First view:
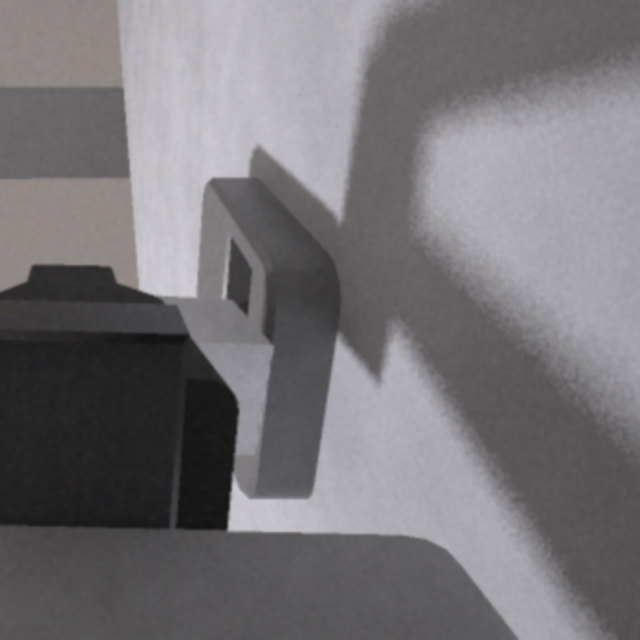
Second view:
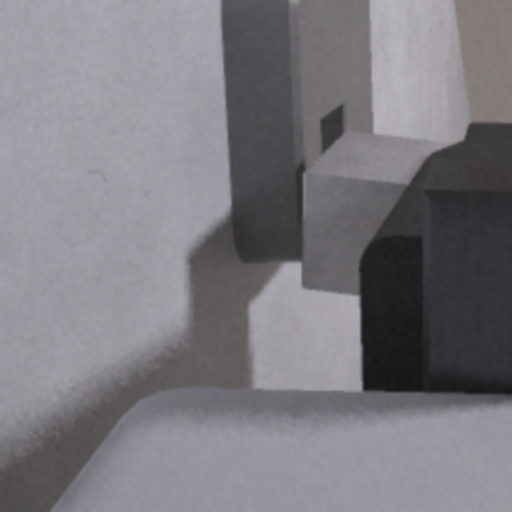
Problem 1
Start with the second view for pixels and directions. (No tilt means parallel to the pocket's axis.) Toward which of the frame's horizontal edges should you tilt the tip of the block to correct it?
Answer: Toward the bottom edge
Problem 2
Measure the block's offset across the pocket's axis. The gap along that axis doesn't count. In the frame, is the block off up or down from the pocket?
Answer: down
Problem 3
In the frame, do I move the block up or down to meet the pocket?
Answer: up
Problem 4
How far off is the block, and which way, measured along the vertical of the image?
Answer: 10.2 mm toward the bottom
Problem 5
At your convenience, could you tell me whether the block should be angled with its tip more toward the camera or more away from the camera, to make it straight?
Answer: Toward
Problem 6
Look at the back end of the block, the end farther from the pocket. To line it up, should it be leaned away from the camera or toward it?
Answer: Away
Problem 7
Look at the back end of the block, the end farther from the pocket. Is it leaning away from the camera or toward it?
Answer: Toward it
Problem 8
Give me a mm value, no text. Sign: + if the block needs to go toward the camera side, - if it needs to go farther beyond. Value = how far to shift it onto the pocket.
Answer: -35.3
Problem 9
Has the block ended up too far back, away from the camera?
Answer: No
